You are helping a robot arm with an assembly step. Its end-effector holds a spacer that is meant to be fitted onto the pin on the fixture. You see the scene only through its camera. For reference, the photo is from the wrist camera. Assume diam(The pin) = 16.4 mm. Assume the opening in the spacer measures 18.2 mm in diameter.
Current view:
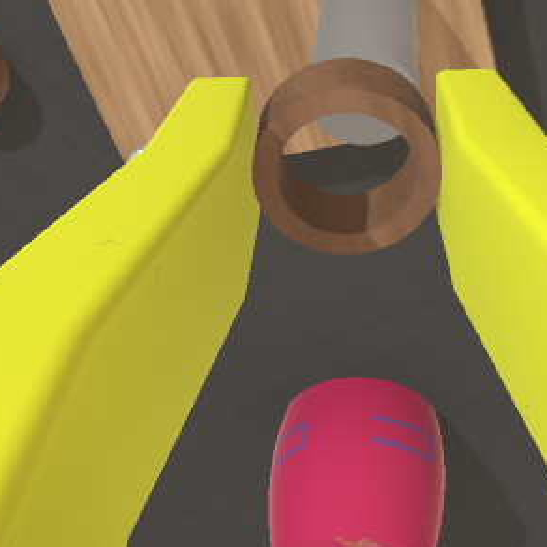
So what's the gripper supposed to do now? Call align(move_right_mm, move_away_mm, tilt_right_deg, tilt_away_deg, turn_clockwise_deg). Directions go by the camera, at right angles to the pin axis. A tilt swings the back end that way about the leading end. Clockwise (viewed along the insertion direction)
align(1.9, -1.5, -3, 9, 0)
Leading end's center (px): (346, 139)
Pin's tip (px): (362, 100)
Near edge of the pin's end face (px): (366, 52)
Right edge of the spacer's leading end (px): (433, 143)
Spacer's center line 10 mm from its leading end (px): (346, 174)
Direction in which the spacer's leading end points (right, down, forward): [0.03, -0.38, 0.93]
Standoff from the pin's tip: 7.7 mm
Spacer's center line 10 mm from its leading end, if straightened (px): (341, 184)
